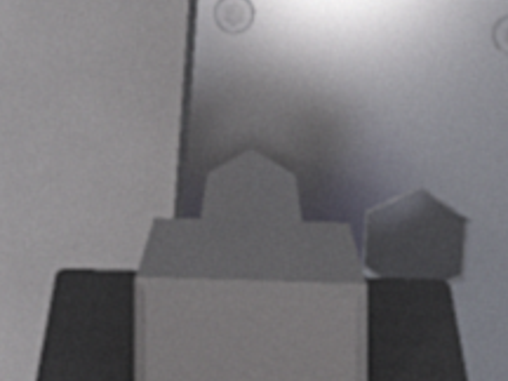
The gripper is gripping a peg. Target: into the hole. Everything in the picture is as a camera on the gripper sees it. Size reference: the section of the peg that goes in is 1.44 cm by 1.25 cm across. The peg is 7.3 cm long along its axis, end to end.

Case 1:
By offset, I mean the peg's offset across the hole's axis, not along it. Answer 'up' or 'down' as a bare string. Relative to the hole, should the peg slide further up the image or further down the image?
down

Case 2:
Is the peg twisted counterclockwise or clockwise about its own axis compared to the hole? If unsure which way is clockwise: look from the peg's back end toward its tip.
counterclockwise

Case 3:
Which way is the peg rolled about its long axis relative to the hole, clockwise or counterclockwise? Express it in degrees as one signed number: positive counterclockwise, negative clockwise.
+4
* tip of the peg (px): (251, 199)
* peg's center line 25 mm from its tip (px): (251, 247)
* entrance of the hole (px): (416, 246)
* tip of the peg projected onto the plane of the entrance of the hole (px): (251, 190)

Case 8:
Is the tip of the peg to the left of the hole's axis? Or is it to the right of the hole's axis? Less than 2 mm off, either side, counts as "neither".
left
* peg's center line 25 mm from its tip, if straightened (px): (251, 247)
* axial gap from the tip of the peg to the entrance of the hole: 5.5 mm
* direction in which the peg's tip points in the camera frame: [0.09, 0.01, 1.00]
